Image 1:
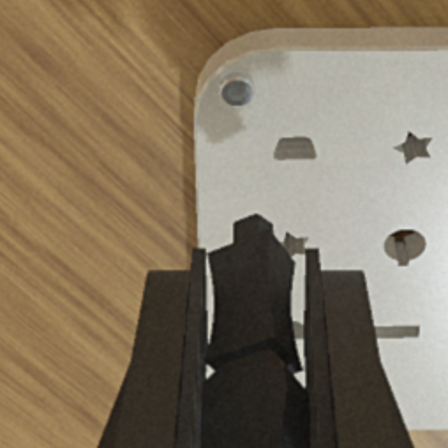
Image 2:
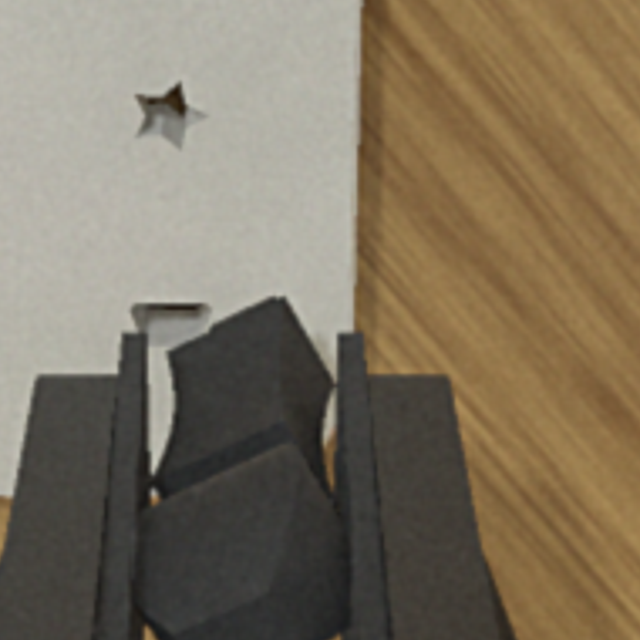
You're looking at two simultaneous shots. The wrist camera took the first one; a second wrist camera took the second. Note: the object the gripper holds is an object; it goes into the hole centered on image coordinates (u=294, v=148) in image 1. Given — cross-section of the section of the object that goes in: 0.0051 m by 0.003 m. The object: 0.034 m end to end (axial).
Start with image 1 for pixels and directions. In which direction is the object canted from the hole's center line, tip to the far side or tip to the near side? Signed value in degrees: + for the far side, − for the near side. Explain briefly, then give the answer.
If it were straight, the object would be seen about 41° from end-on
It's seen about 47° from end-on
Its rear end leans 47 - 41 = 6° to the far side, so its tip points to the near side
Answer: -6

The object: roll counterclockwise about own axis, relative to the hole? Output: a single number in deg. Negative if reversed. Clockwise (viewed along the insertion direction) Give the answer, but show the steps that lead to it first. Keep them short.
Across its tip, its midline runs from (232, 231) to (268, 217)
Matched to the hole, that would run from (230, 224) to (270, 223)
So it's rolled about 28° counterclockwise
Answer: 28

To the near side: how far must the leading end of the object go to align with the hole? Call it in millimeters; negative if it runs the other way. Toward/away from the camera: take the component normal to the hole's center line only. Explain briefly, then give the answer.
Image 1: tip at (250, 224), hole at (294, 148)
Image 2: tip at (252, 327), hole at (171, 325)
Let g be the gap along the axis, d the offset away from image 1's camera, and s the offset to the right in image 1
s ≈ -5.9 mm
In image 1 it looks 8.9 mm out along the axis: 0.6 g + 0.8 d + 0.03 s = 8.9
In image 2 it looks -0.2 mm out along the axis: 0.54 g - 0.83 d + 0.1 s = -0.2
Solving: g = 8.4 mm, d = 5.0 mm
Answer: 5.0

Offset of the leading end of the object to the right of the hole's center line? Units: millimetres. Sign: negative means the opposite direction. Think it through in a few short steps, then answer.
Tip at (250, 224), hole at (294, 148)
Gap along the axis ≈ 8.3 mm
Pushed straight in, it lands at (250, 181)
Its miss has a component of 46.1 px left
Scale that way ≈ 7.79 px/mm
Offset = 46.1 / 7.79 = 5.9 mm
Answer: -5.9

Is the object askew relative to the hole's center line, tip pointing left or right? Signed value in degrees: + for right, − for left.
-1
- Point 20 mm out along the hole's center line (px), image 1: (302, 257)
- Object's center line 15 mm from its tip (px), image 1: (253, 323)
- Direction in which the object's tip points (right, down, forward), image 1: [-0.02, -0.60, 0.80]
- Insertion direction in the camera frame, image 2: [0.01, -0.37, 0.93]
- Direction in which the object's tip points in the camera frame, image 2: [0.02, -0.27, 0.96]
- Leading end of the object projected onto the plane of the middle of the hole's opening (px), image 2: (253, 260)

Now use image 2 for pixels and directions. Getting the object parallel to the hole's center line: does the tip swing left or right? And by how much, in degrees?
1° left

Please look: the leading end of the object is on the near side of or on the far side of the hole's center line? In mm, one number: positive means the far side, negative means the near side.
-5.5
